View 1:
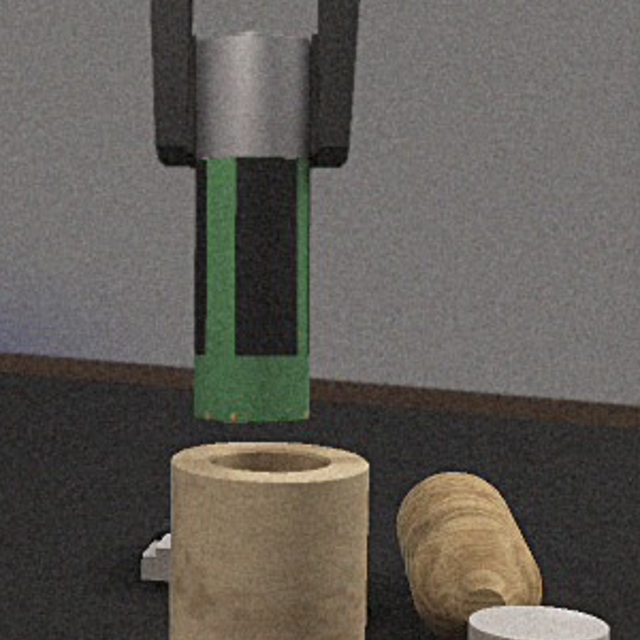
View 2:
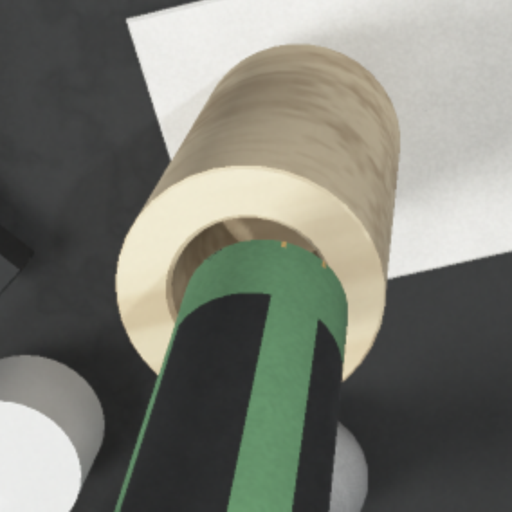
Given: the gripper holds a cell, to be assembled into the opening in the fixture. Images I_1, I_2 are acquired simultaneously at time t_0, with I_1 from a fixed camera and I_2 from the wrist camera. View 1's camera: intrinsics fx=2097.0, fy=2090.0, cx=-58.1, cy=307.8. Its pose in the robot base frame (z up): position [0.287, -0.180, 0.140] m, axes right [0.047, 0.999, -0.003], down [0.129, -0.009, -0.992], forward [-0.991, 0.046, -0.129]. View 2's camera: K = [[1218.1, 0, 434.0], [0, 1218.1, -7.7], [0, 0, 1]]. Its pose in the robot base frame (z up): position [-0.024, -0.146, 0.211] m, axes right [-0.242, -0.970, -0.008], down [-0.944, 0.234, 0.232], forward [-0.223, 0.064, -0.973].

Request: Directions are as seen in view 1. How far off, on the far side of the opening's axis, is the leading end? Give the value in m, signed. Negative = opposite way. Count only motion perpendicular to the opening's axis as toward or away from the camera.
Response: -0.0018

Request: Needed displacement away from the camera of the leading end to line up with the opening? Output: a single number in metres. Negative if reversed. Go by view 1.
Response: 0.0018
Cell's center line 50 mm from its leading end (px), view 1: [252, 148]
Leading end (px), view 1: [251, 418]
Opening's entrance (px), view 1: [269, 460]

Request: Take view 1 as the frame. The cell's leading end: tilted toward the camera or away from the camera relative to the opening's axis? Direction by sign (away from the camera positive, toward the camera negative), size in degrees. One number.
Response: -6

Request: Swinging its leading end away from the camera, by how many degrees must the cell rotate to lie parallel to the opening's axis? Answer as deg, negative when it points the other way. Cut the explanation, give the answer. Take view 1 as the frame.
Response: 6
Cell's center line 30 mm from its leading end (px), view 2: [231, 476]
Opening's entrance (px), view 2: [250, 293]
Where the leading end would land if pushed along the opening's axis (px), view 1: [250, 461]

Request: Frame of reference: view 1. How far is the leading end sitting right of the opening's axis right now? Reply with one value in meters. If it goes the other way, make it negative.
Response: -0.0035

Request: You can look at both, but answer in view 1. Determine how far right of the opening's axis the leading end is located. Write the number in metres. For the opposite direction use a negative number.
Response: -0.0035
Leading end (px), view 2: [266, 309]
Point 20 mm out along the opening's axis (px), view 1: [271, 353]
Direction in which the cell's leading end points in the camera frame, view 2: [-0.01, -0.34, 0.94]

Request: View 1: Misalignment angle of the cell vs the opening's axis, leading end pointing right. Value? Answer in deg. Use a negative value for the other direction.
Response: 1
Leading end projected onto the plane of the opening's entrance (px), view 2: [275, 280]

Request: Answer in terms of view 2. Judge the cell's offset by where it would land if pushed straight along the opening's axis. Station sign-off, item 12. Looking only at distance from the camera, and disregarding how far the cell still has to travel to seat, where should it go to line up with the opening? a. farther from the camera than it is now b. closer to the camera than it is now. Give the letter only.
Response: a

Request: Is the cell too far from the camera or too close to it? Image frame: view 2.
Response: Too close to the camera, by 2.9 mm.
